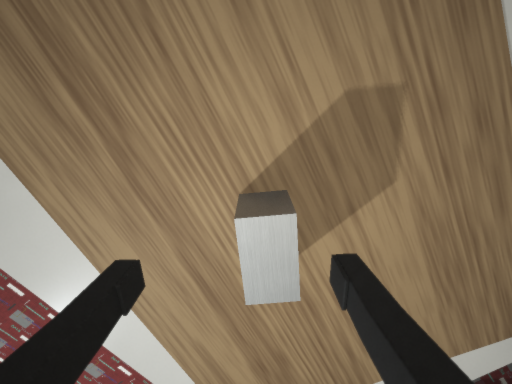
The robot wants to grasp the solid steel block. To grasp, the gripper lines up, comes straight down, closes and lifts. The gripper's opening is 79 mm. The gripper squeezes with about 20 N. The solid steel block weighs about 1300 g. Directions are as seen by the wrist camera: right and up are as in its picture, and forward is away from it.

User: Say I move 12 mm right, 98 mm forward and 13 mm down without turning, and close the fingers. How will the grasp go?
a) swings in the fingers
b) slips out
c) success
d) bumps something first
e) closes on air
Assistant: c

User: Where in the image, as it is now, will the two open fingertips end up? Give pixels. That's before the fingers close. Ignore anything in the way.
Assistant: (213, 248) and (308, 245)

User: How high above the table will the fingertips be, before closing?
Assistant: 26 mm
